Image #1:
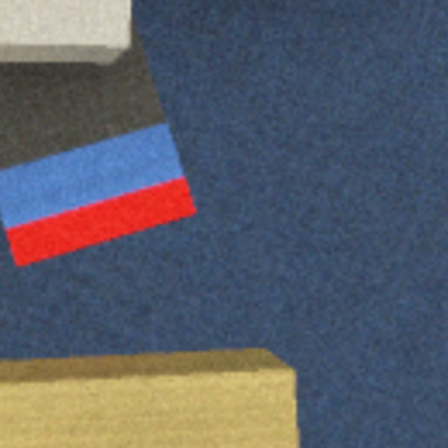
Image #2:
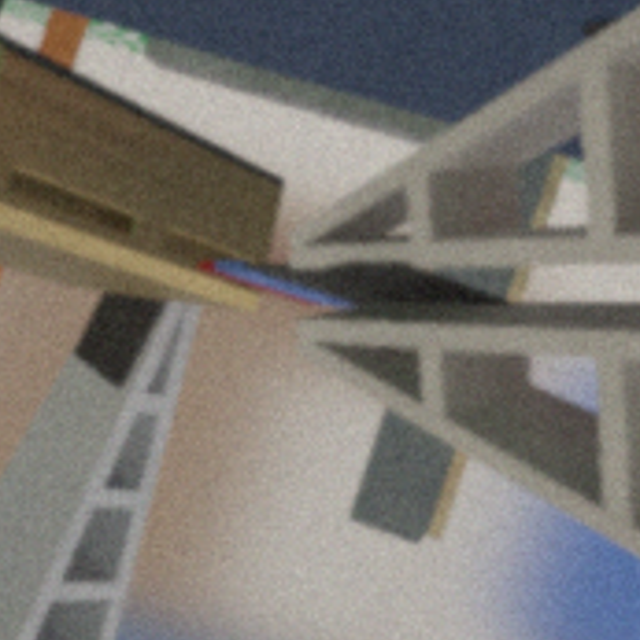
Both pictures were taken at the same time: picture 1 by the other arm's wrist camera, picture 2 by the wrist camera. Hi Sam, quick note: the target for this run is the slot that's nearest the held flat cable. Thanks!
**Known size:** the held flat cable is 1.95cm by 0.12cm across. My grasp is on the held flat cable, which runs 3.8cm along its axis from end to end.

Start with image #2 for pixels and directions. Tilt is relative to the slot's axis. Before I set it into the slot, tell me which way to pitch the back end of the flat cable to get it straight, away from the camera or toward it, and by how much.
Away from the camera by 13.9°
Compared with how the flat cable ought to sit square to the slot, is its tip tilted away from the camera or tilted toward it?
Away from the camera
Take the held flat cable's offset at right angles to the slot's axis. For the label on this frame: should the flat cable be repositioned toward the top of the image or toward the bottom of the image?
Top
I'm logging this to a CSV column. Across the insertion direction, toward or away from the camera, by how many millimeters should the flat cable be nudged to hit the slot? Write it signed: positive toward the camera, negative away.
-4.6
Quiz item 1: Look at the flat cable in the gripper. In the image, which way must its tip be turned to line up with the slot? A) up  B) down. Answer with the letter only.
A
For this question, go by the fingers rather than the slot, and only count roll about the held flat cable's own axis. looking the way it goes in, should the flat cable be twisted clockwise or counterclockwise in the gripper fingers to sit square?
counterclockwise
